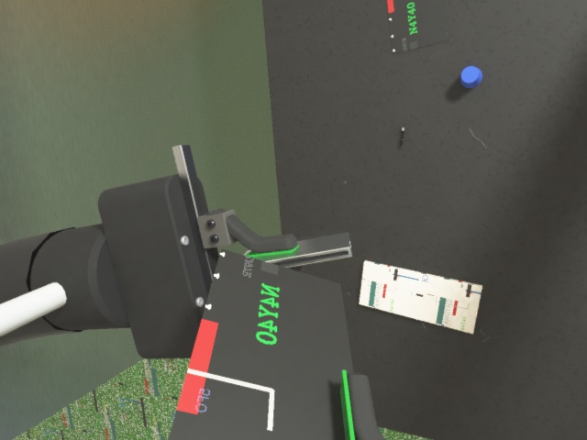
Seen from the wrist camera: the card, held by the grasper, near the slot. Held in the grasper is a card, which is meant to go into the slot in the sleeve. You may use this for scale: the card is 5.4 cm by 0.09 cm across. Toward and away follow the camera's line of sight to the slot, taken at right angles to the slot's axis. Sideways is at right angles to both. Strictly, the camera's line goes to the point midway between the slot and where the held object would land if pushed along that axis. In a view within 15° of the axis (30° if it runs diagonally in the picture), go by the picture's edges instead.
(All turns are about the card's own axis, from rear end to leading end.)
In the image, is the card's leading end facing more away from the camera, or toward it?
away
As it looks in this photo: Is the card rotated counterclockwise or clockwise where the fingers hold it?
clockwise
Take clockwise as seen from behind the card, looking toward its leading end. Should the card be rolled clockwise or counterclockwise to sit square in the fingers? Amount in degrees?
counterclockwise, 20.4°
